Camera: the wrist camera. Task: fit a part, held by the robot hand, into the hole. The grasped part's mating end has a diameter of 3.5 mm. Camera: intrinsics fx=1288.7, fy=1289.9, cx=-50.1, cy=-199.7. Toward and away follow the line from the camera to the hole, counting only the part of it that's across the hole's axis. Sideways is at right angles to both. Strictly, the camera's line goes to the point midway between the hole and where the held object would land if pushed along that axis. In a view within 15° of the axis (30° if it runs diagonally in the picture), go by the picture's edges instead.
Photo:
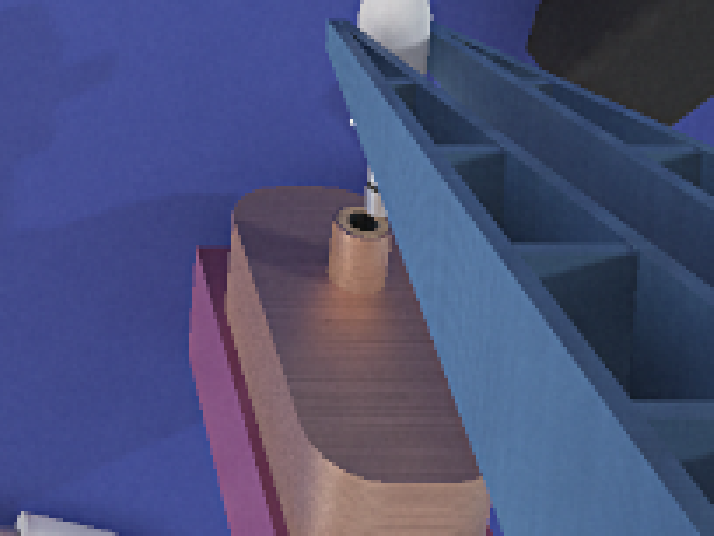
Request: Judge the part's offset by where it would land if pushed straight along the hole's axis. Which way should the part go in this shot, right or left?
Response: It should go left.
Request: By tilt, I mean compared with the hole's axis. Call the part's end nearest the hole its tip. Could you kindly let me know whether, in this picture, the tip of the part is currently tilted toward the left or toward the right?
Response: The tip is tilted toward the right.
